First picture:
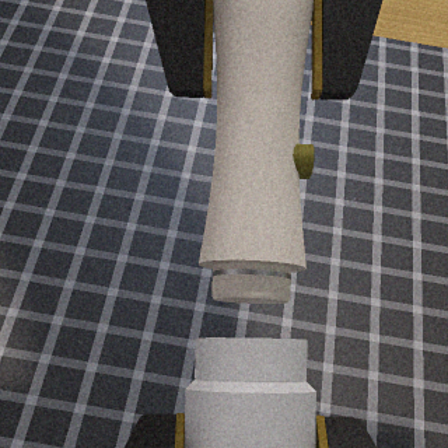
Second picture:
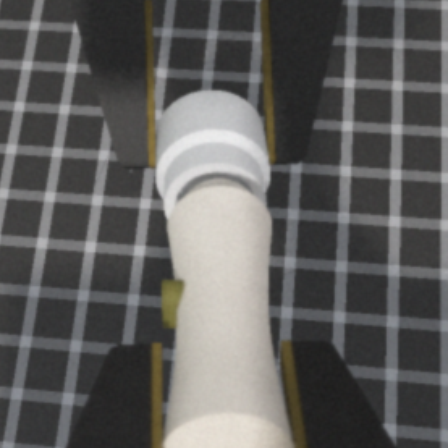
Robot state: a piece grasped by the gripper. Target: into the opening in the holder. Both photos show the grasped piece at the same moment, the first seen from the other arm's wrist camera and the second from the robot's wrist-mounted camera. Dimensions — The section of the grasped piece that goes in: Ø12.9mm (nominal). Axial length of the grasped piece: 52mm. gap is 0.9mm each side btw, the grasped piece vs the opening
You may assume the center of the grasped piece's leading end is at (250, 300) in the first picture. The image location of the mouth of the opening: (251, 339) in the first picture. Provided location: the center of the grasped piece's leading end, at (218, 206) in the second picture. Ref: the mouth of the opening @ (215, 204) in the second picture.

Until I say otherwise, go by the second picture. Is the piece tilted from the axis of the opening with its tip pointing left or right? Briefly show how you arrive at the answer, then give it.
Tip at (218, 206)
30 mm back along its center line: (223, 333)
If it were straight, that would be at (229, 332)
The difference has a component of 5.9 px left
At about 6.74 px/mm, that's 5.9 / 6.74 = 0.9 mm
Its tail end leans asin(0.9 / 30) = 2° that way, so its tip points right
Answer: Right

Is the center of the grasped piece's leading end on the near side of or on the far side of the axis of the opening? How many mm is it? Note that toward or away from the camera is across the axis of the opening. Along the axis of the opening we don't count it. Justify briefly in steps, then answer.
The second picture: tip at (218, 206), opening at (215, 204)
The first picture: tip at (250, 300), opening at (251, 339)
Let g be the gap along the axis, d the offset away from the second picture's camera, and s the offset to the right in the second picture
s ≈ 0.6 mm
In the second picture it looks 0.4 mm out along the axis: 0.62 g + 0.79 d = 0.4
In the first picture it looks 6.2 mm out along the axis: 1.0 g - 0.02 d = 6.2
Solving: g = 6.1 mm, d = -4.3 mm
Answer: Near side, 4.3 mm

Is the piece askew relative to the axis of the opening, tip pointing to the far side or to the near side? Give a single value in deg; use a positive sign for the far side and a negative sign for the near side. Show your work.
If it were straight, the piece would be seen about 38° from end-on
It's seen about 39° from end-on
Its tail end leans 39 - 38 = 1° to the far side, so its tip points to the near side
Answer: -1
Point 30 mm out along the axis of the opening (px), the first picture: (253, 163)
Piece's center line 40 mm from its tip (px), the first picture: (260, 66)
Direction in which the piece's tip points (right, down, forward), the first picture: [-0.04, 0.99, -0.15]
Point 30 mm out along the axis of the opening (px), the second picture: (224, 323)
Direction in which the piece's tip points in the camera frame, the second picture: [0.01, -0.57, 0.82]
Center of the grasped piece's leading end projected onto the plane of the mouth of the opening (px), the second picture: (217, 185)
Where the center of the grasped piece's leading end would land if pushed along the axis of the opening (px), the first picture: (250, 338)
